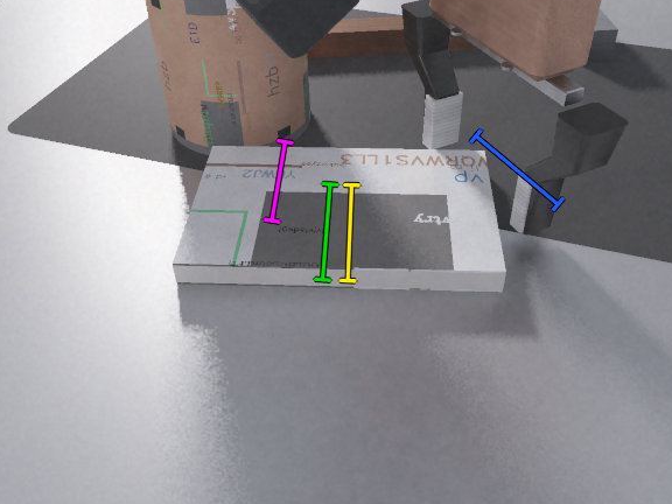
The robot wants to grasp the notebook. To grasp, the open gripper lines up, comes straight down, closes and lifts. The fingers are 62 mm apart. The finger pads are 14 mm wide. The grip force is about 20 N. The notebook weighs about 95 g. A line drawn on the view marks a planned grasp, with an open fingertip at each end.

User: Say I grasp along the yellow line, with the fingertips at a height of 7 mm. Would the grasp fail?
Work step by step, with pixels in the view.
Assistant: Open fingertips: [347, 280] and [351, 185]
Way in: a finger hits the notebook at [336, 169].
Answer: Yes
